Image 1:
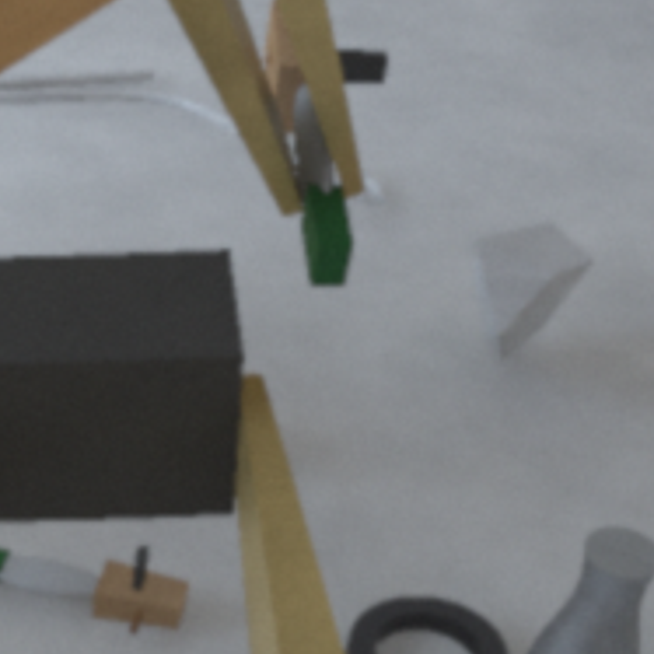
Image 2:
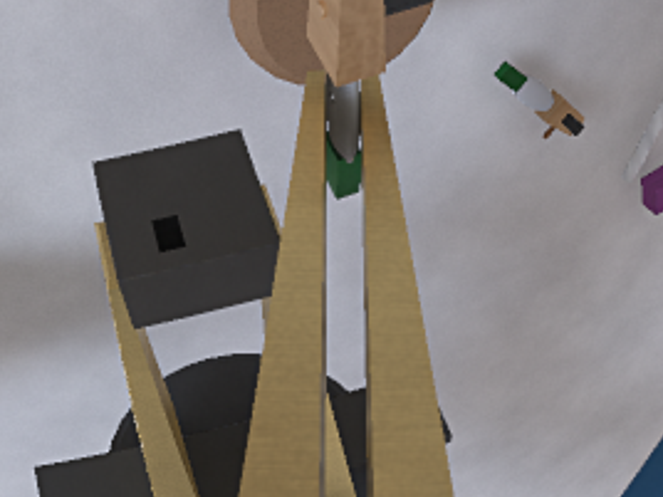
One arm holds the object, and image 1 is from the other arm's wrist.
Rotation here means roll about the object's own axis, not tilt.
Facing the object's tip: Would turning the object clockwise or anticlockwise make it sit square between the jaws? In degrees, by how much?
23° anticlockwise
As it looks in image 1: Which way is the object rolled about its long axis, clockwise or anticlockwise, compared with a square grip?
Clockwise
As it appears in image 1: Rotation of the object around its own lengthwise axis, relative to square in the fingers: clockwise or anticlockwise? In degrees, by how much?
23° clockwise
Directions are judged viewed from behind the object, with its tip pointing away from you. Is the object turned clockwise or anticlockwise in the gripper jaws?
Anticlockwise
